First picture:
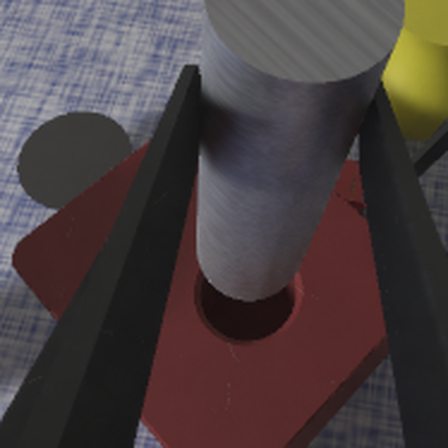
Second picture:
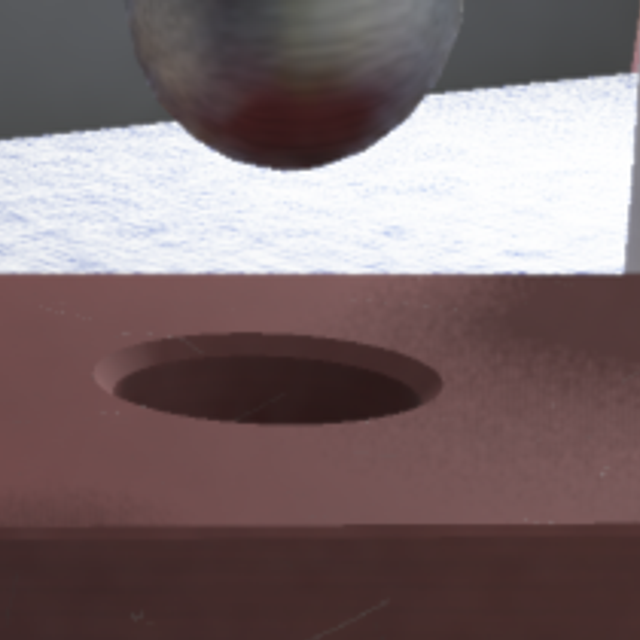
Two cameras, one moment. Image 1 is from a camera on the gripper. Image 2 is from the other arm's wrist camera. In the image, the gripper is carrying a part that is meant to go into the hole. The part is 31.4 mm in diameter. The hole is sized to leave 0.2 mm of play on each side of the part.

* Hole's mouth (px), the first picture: [248, 290]
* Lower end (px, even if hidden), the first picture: [247, 260]
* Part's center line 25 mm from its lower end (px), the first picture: [253, 233]
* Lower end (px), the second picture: [299, 164]
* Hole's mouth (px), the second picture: [267, 375]
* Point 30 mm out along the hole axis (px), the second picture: [285, 57]
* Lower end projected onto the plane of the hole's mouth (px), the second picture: [285, 379]
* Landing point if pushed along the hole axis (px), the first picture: [248, 283]

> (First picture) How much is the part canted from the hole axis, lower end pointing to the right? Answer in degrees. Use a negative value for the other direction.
-5

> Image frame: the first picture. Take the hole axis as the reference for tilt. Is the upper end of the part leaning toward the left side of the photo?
No

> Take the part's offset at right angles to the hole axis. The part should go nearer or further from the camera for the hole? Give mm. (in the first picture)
Nearer, 2.4 mm.

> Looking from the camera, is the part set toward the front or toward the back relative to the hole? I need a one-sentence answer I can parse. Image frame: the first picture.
It is set toward the back.

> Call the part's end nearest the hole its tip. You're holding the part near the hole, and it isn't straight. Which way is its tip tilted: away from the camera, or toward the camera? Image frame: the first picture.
away

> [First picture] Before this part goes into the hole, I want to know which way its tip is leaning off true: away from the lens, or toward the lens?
Away from the lens

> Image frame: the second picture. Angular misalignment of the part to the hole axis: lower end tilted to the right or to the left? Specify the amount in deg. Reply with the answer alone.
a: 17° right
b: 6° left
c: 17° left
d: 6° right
d

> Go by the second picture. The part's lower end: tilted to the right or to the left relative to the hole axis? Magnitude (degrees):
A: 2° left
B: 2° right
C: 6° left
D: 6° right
D
